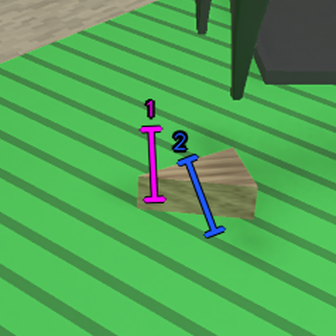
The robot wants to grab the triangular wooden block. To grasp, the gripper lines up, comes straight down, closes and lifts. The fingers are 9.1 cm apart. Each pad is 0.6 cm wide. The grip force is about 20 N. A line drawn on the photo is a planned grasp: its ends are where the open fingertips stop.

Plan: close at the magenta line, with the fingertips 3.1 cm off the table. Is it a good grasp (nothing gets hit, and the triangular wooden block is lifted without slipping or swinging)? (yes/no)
no
